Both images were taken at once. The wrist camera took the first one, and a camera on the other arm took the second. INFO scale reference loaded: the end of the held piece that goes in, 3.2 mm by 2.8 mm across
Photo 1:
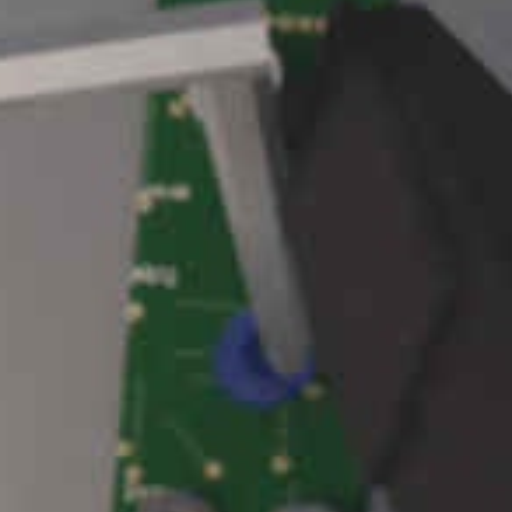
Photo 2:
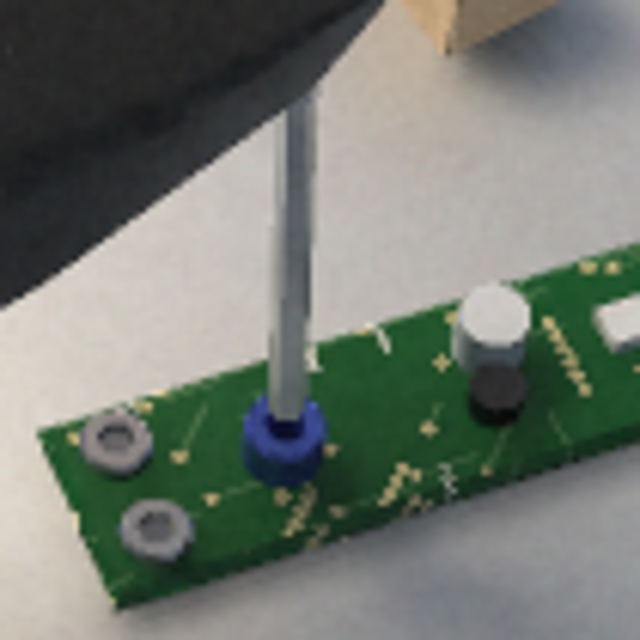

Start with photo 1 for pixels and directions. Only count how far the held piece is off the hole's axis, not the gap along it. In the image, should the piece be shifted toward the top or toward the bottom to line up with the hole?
Toward the top

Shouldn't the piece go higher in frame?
Yes

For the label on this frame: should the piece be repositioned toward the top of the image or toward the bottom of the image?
Top

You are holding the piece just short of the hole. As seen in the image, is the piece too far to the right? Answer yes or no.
Yes

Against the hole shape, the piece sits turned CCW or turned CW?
CCW

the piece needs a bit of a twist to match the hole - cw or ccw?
cw

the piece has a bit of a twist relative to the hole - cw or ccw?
ccw

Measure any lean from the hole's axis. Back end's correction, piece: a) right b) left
a
